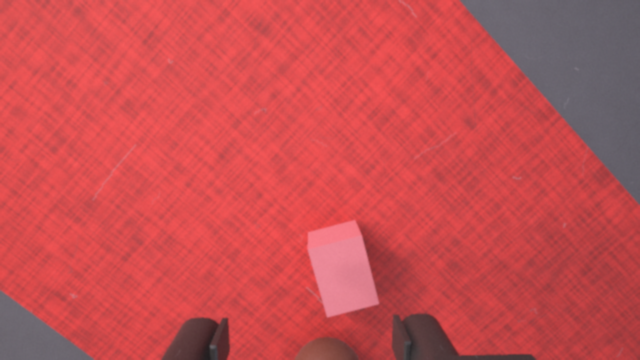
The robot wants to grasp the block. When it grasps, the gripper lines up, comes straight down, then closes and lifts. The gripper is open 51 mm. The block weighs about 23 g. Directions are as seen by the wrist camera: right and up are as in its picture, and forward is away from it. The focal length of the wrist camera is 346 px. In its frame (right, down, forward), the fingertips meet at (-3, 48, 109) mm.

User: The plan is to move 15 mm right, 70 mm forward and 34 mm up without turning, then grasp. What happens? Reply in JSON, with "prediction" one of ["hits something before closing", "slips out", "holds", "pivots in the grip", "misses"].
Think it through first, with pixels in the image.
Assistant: Open fingertips: (293, 207) and (392, 206)
Their height above the table: 12 mm
Way in: clear.
Between the pads: nothing. They close 5 mm to the side of it.
Answer: {"prediction": "misses"}

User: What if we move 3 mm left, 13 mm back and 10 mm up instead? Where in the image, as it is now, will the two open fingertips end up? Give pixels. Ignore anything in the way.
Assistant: (205, 317) and (389, 314)
